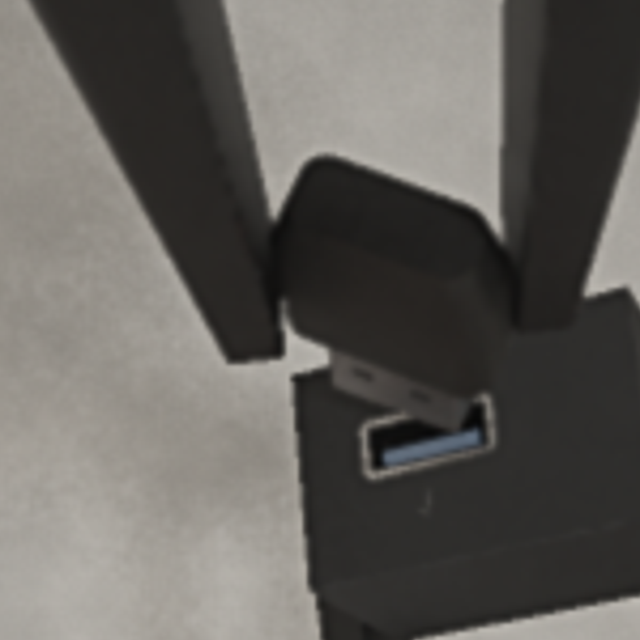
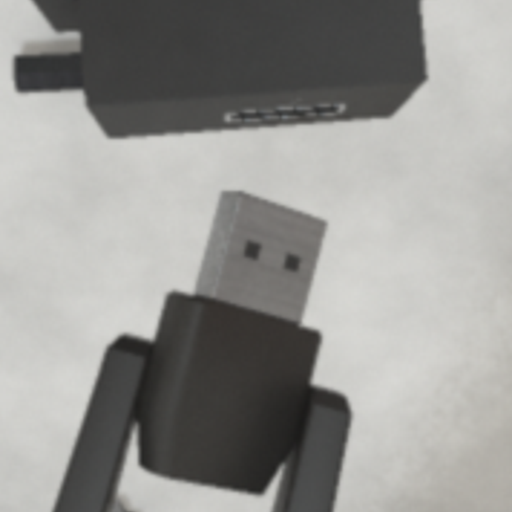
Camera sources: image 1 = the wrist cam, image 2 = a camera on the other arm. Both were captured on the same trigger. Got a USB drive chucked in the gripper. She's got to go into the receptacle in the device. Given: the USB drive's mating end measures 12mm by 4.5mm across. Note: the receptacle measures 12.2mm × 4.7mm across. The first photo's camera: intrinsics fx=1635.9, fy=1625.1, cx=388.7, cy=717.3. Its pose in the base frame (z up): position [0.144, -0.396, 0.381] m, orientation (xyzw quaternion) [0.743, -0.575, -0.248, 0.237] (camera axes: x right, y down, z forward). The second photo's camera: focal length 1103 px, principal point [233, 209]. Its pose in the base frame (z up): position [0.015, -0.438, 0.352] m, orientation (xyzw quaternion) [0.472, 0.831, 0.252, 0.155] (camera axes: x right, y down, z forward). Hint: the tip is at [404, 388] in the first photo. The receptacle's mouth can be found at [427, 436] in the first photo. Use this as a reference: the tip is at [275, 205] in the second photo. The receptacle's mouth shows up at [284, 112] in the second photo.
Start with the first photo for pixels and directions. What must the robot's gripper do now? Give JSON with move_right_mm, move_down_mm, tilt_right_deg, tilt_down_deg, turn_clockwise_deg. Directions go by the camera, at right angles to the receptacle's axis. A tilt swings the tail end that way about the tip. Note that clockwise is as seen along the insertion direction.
{"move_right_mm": -1.8, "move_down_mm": 0.8, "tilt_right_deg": -20, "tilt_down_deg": 1, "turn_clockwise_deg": -29}

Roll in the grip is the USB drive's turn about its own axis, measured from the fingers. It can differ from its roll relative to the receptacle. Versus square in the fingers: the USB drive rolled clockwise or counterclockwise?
Clockwise
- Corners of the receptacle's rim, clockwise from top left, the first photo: [366, 428], [485, 398], [490, 445], [370, 473]
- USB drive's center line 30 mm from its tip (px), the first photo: [387, 222]
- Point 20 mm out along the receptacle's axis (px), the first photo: [340, 359]
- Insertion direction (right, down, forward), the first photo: [0.38, 0.17, 0.91]
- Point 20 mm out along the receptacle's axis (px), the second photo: [299, 293]
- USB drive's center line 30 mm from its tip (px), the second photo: [204, 471]
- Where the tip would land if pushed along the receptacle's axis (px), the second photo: [267, 115]
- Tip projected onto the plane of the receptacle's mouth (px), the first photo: [444, 426]

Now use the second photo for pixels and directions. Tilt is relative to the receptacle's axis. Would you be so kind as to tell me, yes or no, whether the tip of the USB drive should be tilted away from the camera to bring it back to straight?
No

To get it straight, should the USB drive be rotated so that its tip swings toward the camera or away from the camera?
Toward the camera
